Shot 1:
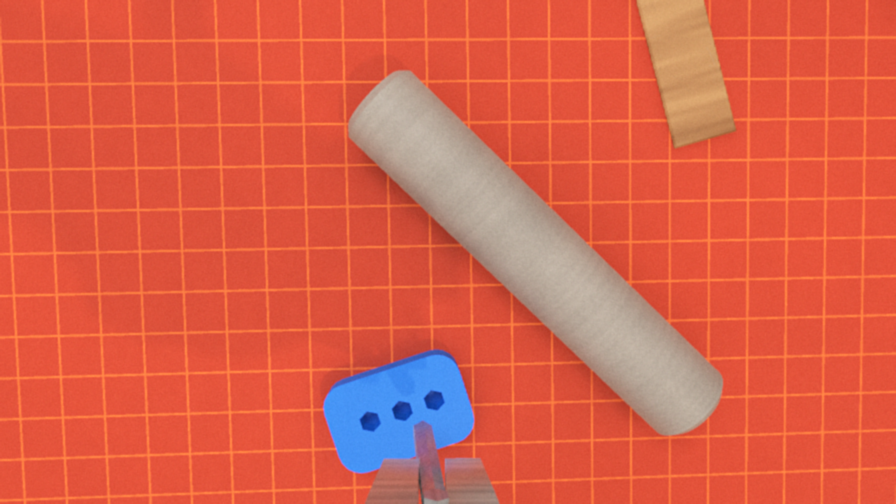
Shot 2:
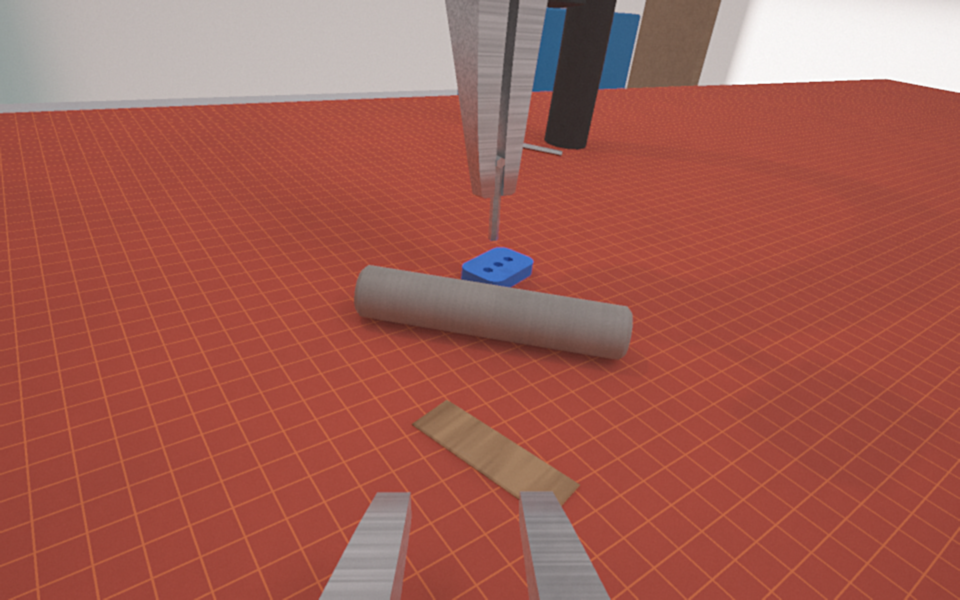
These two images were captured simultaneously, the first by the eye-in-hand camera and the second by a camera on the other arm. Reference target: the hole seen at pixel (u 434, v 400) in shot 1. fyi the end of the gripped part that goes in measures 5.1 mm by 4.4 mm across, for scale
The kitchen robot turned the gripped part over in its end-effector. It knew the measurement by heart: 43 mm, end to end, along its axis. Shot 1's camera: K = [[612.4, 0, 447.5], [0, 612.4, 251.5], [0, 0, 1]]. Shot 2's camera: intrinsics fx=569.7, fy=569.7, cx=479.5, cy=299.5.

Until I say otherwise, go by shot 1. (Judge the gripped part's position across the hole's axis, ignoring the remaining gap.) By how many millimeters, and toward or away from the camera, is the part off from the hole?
3 mm away from the camera.

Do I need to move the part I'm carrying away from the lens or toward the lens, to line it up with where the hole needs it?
I need to move it toward the lens.

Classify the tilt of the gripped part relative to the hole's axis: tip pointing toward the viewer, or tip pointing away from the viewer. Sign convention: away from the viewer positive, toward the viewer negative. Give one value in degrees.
-1

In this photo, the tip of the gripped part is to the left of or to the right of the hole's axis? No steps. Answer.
left

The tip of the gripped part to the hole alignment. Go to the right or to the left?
right

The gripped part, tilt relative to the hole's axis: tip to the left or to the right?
left

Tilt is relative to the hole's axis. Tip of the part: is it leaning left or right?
Left.

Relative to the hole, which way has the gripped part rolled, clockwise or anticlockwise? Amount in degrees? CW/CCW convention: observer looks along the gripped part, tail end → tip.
clockwise, 21 degrees

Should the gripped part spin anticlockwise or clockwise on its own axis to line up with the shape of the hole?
anticlockwise

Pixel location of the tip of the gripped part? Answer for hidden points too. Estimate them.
x=422, y=430

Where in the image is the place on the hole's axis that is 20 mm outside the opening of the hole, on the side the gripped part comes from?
x=436, y=424

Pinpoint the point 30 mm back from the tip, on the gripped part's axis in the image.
x=431, y=483

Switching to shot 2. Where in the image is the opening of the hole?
x=488, y=269

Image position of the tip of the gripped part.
x=493, y=239

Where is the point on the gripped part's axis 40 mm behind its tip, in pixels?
x=497, y=161

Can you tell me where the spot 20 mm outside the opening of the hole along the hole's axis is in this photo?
x=492, y=233

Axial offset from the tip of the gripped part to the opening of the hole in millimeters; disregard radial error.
15 mm

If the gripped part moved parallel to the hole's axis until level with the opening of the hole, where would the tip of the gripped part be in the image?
x=489, y=266

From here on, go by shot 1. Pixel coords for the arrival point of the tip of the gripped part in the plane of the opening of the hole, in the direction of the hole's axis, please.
x=422, y=411

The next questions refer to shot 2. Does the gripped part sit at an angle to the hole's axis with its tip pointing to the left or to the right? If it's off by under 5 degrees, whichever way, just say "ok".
ok
